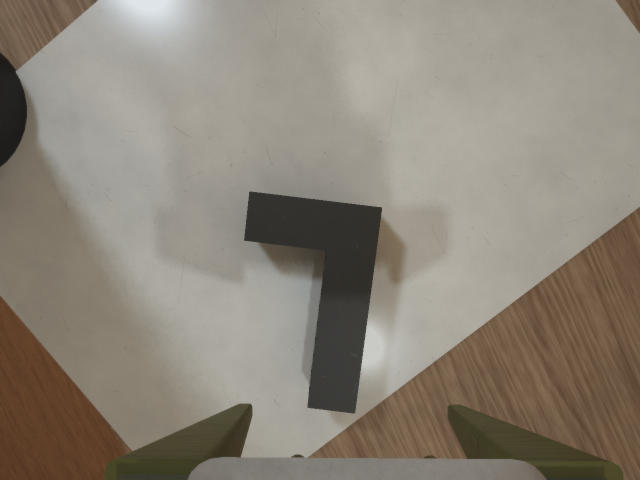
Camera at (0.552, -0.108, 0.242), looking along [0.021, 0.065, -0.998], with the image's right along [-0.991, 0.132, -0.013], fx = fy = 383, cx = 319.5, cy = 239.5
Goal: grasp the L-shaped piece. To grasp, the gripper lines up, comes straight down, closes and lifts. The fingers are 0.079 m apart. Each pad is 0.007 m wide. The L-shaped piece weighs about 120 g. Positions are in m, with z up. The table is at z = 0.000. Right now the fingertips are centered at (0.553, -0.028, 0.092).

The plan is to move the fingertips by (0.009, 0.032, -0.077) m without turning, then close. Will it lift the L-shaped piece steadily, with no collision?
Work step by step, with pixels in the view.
Open fingertips: (269, 397) and (398, 398)
Their height above the table: 0.015 m
Way in: clear.
The fingers overlap it by 0.015 m from their tips.
Width at the pads: 0.027 m
Once gripped, the pads press on it head-on.
Weight: about 120 g
Center of mass: (328, 280), 0.072 m horizontally from the middle of where it's gripped
The pads can hold that.
Answer: Yes.

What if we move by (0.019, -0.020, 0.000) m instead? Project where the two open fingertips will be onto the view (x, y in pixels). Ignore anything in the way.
(199, 369) and (395, 369)

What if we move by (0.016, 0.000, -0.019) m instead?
(225, 393) and (399, 394)

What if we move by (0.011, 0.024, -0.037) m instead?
(252, 420) and (408, 421)

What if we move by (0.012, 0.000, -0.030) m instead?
(240, 381) and (403, 382)
